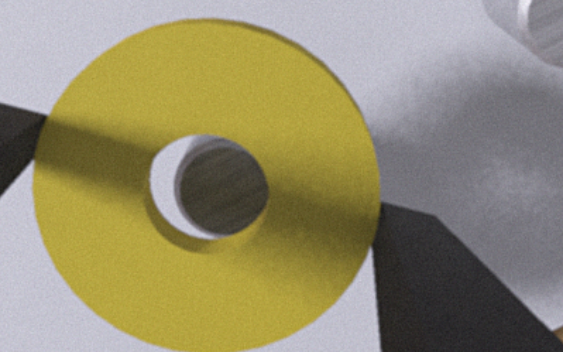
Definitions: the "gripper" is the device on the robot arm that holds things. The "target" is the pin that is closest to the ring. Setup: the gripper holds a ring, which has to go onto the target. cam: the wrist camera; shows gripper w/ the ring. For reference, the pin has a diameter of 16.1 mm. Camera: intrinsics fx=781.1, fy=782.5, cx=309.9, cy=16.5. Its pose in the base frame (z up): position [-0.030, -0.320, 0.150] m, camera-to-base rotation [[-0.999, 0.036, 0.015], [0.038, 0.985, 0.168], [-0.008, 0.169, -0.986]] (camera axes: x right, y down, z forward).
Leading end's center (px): (210, 181)
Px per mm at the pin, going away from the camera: 6.3
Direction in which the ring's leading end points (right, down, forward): [0.01, -0.17, 0.99]
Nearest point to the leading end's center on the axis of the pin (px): (217, 218)
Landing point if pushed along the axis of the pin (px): (219, 157)
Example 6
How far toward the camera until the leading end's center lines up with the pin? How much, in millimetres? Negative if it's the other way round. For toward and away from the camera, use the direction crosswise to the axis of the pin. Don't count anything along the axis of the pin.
-4.8
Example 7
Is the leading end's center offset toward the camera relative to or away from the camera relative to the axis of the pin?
Toward
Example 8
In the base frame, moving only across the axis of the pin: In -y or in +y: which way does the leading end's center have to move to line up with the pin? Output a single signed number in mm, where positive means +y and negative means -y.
5.4
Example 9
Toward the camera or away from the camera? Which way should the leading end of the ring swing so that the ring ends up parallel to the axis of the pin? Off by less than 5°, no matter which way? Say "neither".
neither
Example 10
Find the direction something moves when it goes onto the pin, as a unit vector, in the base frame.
[0.00, 0.00, -1.00]
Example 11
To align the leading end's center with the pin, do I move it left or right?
Right
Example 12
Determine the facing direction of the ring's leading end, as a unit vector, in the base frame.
[0.00, 0.00, -1.00]
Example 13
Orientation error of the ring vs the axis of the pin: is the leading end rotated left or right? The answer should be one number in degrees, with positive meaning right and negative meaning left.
0.0
